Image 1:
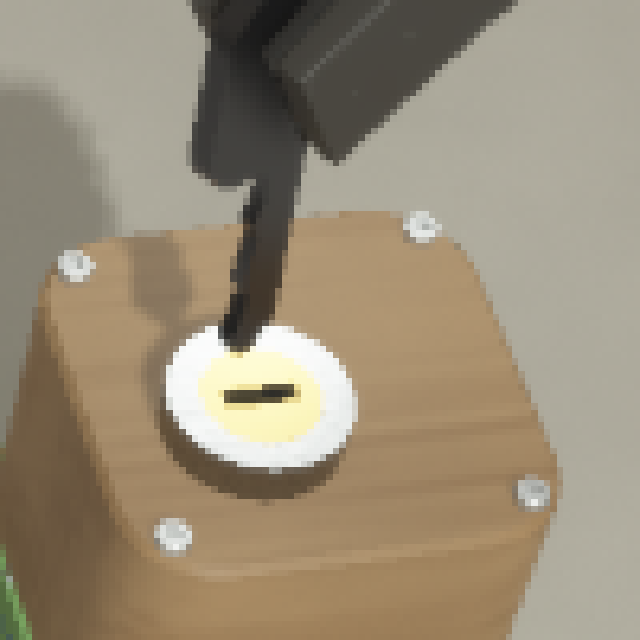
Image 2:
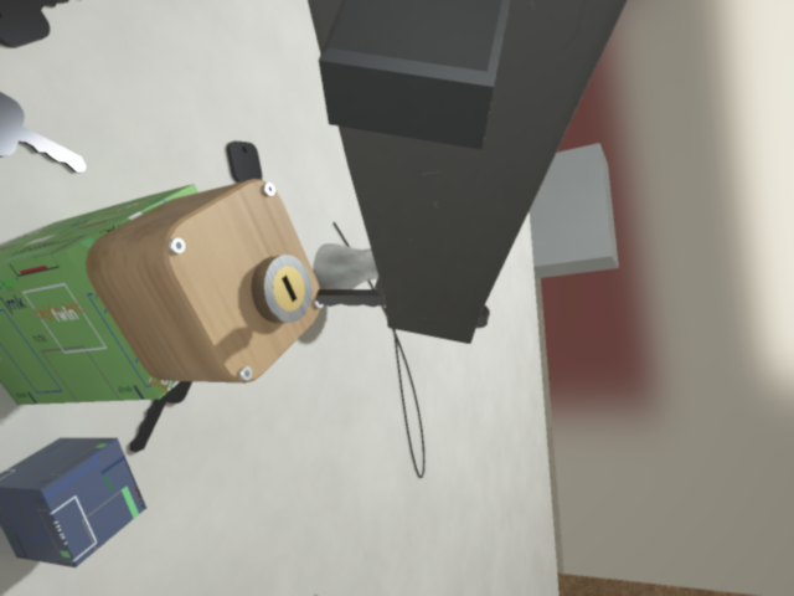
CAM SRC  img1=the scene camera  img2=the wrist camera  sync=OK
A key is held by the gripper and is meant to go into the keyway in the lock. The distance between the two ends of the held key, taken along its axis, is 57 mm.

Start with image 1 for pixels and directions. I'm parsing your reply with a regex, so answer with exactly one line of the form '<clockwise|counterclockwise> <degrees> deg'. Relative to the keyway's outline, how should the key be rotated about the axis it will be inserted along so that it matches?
clockwise 30 deg
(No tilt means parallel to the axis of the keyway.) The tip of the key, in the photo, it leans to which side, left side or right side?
right
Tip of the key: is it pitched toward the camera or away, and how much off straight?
Toward, 5°
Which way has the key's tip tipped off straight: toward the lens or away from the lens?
Toward the lens, by 5°.
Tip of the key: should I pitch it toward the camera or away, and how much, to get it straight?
Away, 5°
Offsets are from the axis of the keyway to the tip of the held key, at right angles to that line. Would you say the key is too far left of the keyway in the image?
Yes
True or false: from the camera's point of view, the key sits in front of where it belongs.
True
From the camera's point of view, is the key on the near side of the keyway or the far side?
The near side.
